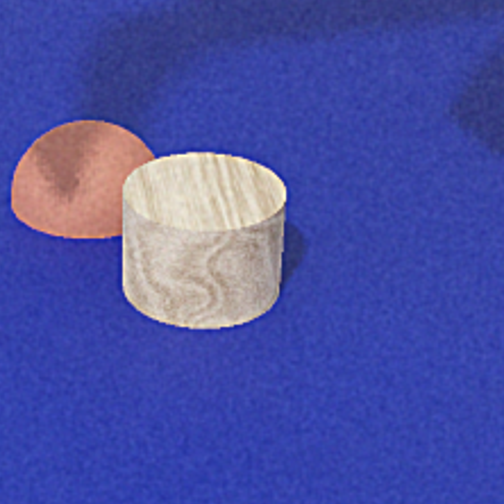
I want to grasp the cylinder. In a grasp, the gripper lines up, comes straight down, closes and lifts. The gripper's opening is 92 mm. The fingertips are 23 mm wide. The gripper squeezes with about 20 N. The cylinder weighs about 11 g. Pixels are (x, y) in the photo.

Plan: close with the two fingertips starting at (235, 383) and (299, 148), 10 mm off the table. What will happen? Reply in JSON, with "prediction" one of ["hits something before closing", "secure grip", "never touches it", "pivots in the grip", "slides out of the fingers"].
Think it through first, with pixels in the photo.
Way in: clear.
The fingers overlap it by 12 mm from their tips.
Width at the pads: 30 mm
Once gripped, the pads press on it about 10° from head-on.
Weight: about 11 g
Center of mass: (202, 238), 10 mm horizontally from the middle of where it's gripped
The pads can hold that.
Answer: {"prediction": "secure grip"}
